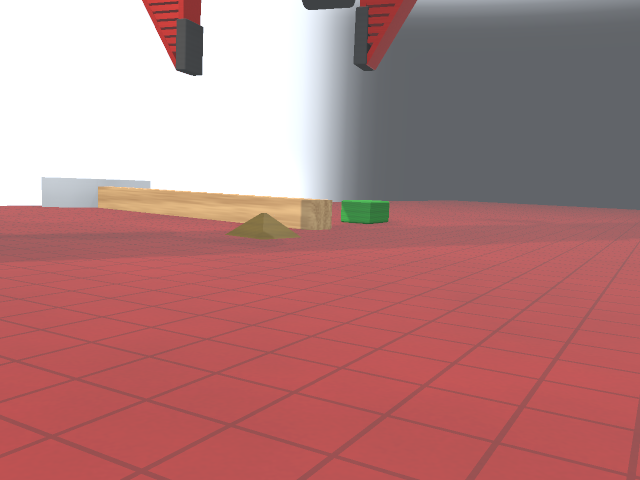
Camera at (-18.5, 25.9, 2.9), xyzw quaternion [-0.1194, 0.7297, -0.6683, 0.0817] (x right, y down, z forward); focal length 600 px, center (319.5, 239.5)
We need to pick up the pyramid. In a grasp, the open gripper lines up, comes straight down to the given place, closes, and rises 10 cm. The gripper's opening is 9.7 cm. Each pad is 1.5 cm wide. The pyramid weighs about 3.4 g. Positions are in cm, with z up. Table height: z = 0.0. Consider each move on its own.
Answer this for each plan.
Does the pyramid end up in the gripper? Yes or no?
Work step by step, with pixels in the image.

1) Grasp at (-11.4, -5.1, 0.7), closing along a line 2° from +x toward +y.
Open fingertips: (268, 223) and (448, 233)
Their height above the table: 0.7 cm
Way in: a finger hits the pyramid at (264, 214).
Answer: No

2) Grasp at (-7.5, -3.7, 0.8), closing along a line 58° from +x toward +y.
Open fingertips: (195, 224) and (343, 222)
Their height above the table: 0.8 cm
Way in: clear.
The fingers overlap it by 0.2 cm from their tips.
They meet a corner or a slope.
That's too steep for friction to hold.
Answer: No
